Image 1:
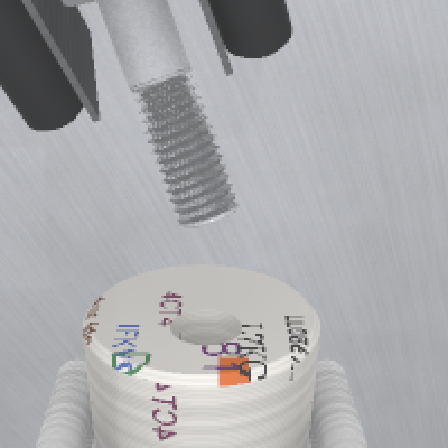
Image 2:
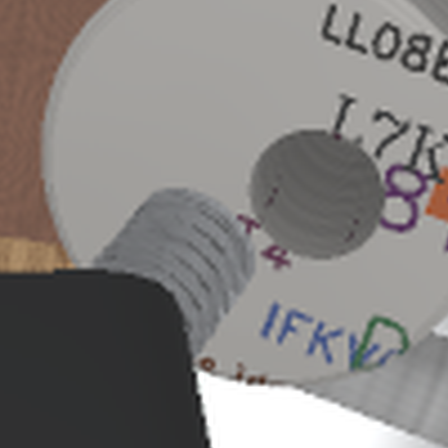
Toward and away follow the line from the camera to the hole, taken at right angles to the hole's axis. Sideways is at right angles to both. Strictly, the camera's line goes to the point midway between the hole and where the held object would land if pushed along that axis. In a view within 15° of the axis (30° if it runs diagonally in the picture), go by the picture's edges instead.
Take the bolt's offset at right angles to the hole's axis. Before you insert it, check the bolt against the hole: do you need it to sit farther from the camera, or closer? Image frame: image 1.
Closer

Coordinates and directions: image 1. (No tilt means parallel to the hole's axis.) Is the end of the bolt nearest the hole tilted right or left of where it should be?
right

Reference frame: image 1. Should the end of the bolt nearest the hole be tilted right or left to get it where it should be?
left

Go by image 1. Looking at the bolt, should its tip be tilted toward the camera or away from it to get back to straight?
away
